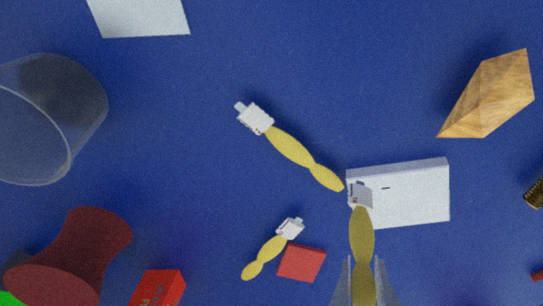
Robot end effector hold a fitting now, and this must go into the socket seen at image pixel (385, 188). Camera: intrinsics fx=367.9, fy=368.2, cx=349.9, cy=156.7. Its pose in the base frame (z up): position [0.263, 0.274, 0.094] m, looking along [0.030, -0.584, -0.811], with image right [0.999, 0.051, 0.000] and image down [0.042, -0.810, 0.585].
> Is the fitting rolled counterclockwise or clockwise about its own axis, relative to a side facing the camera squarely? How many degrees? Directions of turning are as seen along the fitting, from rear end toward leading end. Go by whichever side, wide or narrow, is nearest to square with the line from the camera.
Unclear from this view: somewhere between 53° clockwise and 15° clockwise. I'd look again from closer, or from another side.
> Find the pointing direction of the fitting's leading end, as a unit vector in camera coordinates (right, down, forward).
[0.00, -0.58, 0.81]
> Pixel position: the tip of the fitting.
(359, 181)
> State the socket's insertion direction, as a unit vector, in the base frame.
[0.00, 0.00, -1.00]
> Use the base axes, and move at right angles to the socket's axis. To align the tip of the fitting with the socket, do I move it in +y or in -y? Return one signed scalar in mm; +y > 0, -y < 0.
-15.0
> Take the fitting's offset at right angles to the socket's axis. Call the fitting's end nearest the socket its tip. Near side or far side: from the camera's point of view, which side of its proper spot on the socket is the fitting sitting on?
Near side
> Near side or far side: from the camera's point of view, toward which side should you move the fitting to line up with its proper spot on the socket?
Far side
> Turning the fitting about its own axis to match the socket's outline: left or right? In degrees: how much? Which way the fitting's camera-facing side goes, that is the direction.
Hard to tell from this view: probably between 57° left and 19° left. I'd look again from closer, or from another side.
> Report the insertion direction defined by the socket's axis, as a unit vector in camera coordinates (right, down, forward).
[0.00, -0.58, 0.81]
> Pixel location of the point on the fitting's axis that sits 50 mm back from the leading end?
(362, 261)
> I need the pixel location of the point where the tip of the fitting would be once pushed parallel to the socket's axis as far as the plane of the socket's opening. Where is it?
(359, 165)
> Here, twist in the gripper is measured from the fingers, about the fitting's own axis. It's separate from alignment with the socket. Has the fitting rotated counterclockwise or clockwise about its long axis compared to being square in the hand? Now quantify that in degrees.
Can't tell exactly from this view: probably between 49° clockwise and 11° clockwise. I'd look again from closer, or from another side.
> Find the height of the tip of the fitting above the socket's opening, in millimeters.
13.3 mm
